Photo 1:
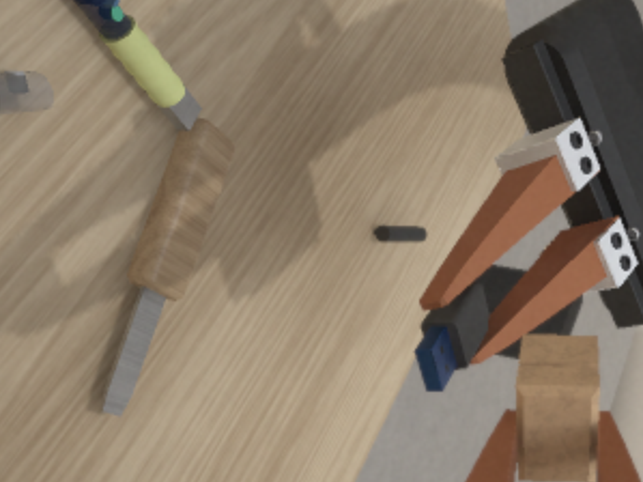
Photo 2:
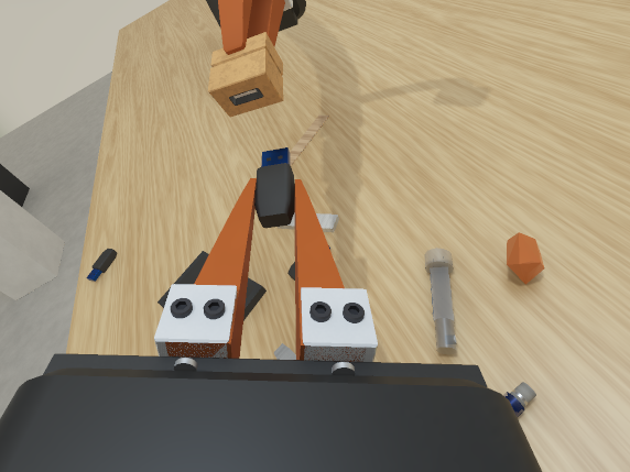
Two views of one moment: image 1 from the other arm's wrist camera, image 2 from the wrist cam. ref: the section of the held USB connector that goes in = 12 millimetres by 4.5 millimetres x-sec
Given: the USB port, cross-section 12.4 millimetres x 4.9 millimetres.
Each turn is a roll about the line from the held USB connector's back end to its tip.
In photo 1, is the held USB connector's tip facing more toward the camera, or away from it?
Toward
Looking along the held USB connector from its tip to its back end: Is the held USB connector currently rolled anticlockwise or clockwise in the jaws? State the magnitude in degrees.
15 deg clockwise
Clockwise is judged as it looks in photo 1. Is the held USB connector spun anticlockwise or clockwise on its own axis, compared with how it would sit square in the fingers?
Clockwise
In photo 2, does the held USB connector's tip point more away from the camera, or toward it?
Away
